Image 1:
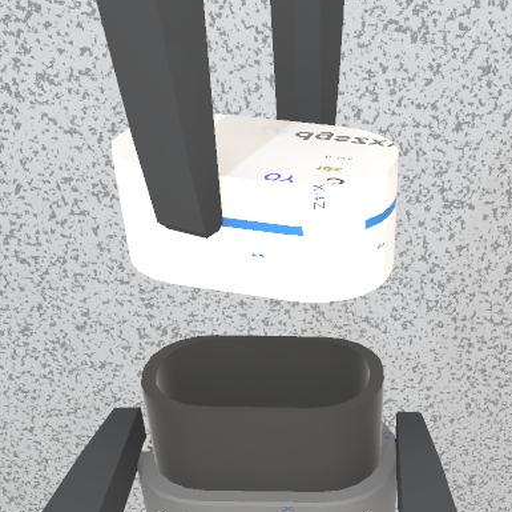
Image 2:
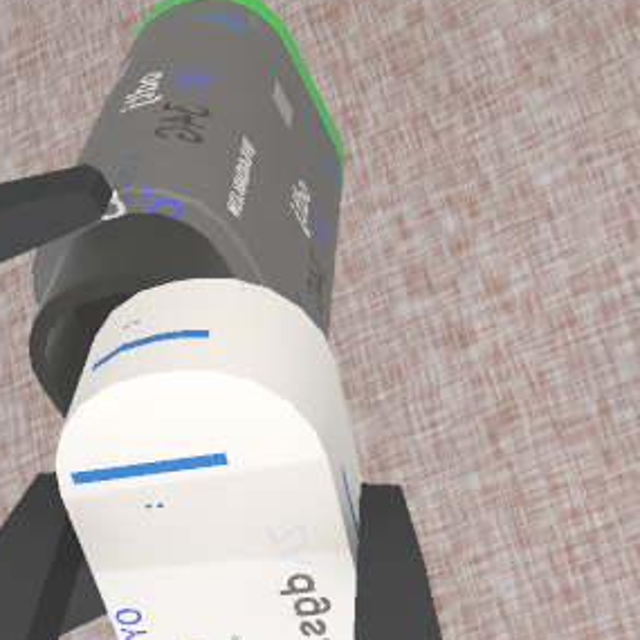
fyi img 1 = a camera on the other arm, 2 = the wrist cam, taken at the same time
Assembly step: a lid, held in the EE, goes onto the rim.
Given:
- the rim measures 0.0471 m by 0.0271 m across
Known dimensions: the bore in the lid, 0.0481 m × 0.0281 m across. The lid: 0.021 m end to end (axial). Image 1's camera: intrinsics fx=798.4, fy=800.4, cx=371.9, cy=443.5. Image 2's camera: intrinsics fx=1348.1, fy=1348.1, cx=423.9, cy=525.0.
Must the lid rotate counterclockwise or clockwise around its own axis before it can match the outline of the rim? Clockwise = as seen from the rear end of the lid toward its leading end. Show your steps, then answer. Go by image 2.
Across its leading end, its midline runs from (120, 466) to (352, 435)
Matched to the rim, that would run from (132, 489) to (343, 411)
So it's rolled about 15° clockwise
Final answer: counterclockwise
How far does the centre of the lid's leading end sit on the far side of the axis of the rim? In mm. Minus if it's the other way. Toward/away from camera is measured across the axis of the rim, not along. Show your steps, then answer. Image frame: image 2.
Image 2: leading end at (235, 451), rim at (164, 416)
Image 1: leading end at (262, 257), rim at (264, 371)
Let g be the gap along the axis, d the offset away from image 2's camera, and s the offset to the right in image 2
s ≈ 10.5 mm
In image 2 it looks 2.1 mm out along the axis: 0.57 g + 0.82 d - 0.04 s = 2.1
In image 1 it looks 22.3 mm out along the axis: 0.84 g - 0.4 d + 0.37 s = 22.3
Solving: g = 17.6 mm, d = -9.1 mm
Final answer: -9.1
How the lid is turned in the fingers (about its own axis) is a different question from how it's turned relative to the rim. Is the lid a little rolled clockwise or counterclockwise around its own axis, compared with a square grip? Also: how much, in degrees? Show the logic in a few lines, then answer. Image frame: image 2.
Across its leading end, its midline runs from (120, 466) to (352, 435)
Square in the fingers, that would run from (115, 446) to (354, 455)
So it's rolled about 12° counterclockwise
Final answer: counterclockwise, 12 degrees
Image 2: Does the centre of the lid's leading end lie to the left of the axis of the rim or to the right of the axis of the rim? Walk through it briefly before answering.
Leading end at (235, 451), rim at (164, 416)
Gap along the axis ≈ 17.5 mm
Pushed straight on, it lands at (247, 380)
Its miss has a component of 73.7 px right
Scale that way ≈ 7.02 px/mm
Offset = 73.7 / 7.02 = 10.5 mm
Final answer: right
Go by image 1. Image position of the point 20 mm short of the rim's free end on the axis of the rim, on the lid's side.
(257, 278)
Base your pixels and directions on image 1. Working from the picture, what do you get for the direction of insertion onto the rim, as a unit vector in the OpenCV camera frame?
[-0.02, 0.78, 0.62]
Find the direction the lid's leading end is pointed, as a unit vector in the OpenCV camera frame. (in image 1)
[-0.02, 0.78, 0.62]
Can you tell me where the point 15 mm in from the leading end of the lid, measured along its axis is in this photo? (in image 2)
(223, 520)
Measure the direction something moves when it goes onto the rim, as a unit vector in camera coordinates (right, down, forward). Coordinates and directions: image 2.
[-0.01, -0.62, 0.79]
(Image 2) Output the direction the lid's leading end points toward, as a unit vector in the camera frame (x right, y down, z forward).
[-0.01, -0.62, 0.79]
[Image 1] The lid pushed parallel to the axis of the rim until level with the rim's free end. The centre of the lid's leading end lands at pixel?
(267, 334)
